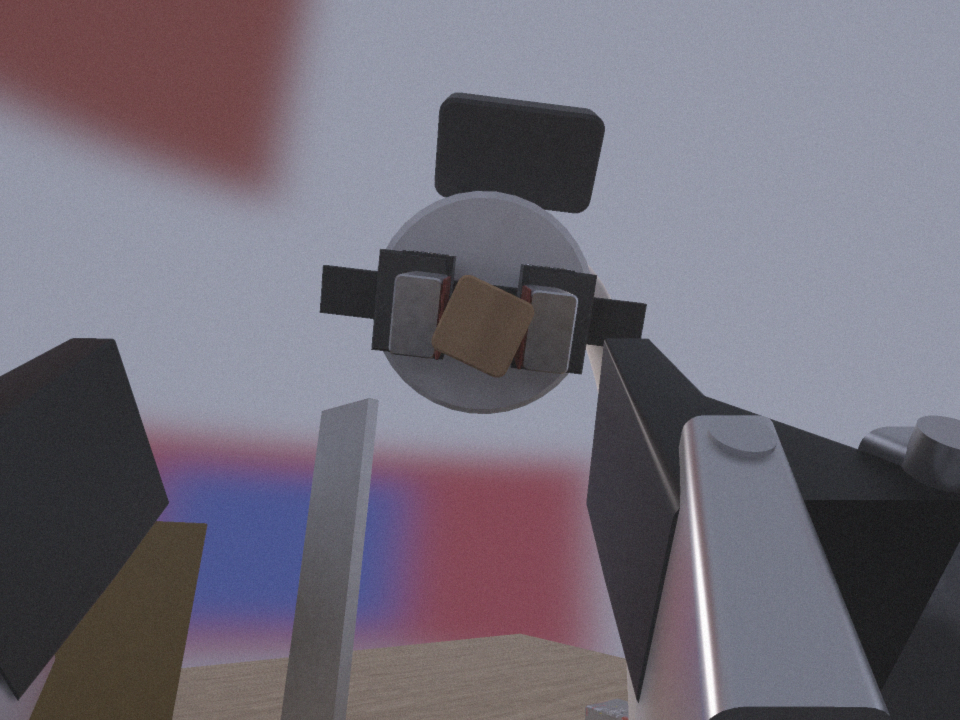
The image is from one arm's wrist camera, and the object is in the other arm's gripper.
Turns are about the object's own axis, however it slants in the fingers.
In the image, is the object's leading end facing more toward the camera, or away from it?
Toward

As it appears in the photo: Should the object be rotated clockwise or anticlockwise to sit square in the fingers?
Anticlockwise

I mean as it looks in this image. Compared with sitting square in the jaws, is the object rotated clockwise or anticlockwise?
Clockwise
